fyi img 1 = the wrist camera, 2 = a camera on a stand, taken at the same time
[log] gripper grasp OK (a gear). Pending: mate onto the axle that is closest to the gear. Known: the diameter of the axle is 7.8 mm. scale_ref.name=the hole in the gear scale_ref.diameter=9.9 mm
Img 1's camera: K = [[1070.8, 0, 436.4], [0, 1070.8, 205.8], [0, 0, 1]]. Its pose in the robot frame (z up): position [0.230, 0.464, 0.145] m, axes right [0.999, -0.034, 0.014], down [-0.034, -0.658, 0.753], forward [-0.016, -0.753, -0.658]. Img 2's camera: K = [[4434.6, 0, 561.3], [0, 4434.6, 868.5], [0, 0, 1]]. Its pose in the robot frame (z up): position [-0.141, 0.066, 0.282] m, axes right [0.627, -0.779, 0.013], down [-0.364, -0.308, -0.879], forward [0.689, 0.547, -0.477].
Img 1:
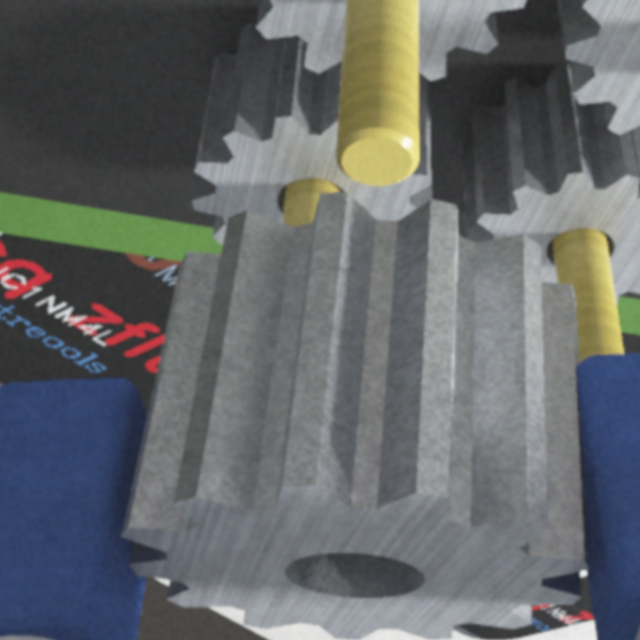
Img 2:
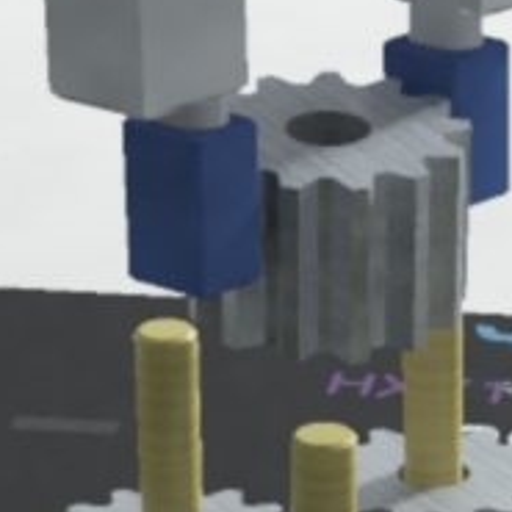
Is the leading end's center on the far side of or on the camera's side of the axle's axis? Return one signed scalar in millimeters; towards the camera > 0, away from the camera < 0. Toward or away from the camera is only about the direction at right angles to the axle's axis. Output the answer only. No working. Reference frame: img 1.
0

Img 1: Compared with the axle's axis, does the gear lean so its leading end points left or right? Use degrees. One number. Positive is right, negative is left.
3

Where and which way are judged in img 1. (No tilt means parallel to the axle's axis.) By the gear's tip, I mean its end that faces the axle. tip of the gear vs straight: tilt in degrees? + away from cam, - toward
-4°
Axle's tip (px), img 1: (377, 162)
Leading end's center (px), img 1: (376, 312)
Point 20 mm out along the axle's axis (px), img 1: (371, 341)
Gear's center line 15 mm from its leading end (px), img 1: (362, 485)
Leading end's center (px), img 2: (326, 300)
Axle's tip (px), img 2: (323, 433)
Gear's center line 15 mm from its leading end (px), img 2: (327, 182)
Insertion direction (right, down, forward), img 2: [-0.01, 0.88, 0.48]
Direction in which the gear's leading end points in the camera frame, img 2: [-0.04, 0.83, 0.55]
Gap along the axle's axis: 17 mm
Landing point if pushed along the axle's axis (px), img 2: (328, 433)
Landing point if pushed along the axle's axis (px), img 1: (380, 165)
